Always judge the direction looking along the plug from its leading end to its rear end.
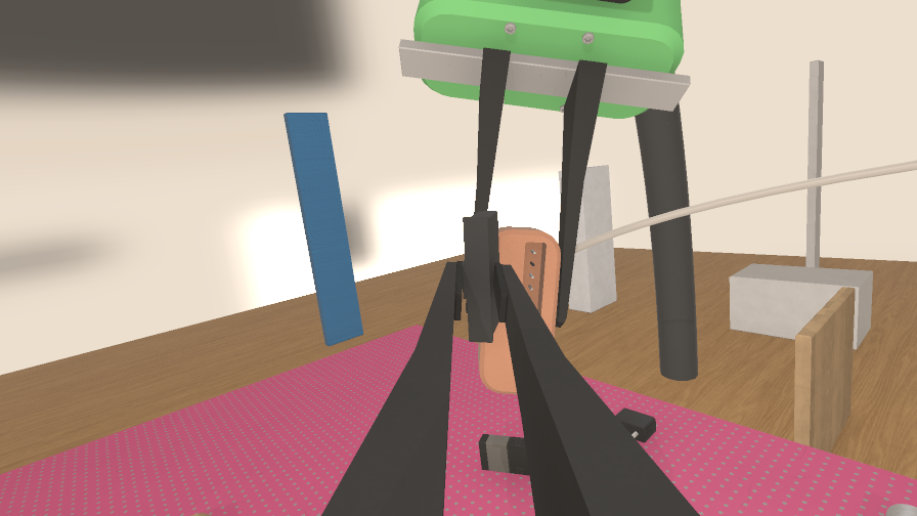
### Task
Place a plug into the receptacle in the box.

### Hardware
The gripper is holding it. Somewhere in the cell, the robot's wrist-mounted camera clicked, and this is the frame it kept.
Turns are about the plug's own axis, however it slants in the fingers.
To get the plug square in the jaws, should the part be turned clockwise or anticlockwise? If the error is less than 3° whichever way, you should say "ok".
anticlockwise

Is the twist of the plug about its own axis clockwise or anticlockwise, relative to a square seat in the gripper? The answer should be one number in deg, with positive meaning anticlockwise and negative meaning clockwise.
-6
